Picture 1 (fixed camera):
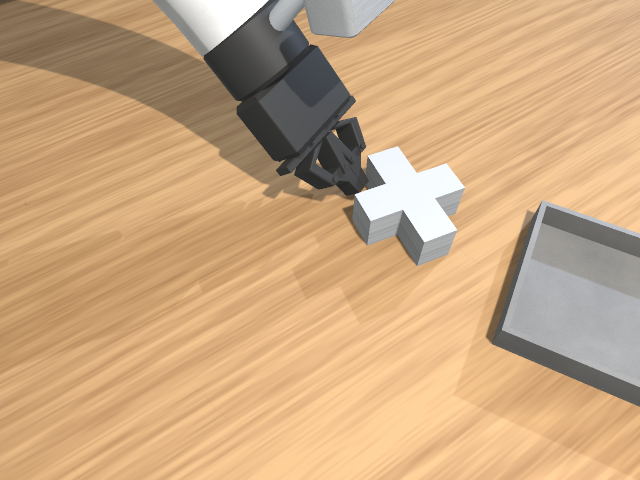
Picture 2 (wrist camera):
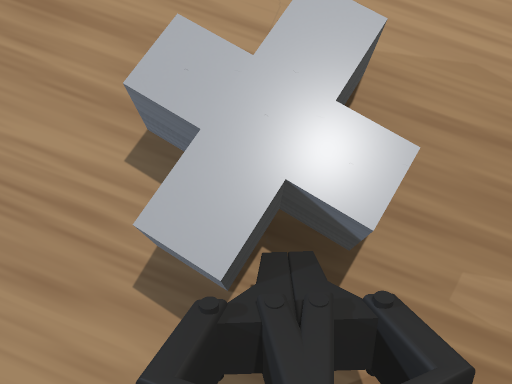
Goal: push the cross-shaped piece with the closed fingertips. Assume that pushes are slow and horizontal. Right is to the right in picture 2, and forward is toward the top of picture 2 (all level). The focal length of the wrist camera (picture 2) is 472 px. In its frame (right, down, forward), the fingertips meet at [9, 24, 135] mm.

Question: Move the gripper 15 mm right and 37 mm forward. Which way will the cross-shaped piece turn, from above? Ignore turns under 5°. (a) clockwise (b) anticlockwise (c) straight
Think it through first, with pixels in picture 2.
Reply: The push goes from [287, 275] to [334, 154].
In picture 2, it goes mostly up.
The center of mass is at [267, 137]. Projected to the push's height, it's at [266, 142].
The push's line passes right of the center of mass.
Pushing up, right of the center of mass, turns it counterclockwise.
Answer: b

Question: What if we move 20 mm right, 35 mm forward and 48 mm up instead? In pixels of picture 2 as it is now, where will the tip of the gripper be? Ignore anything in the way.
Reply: [396, 83]

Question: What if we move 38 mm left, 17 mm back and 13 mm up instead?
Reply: [138, 340]
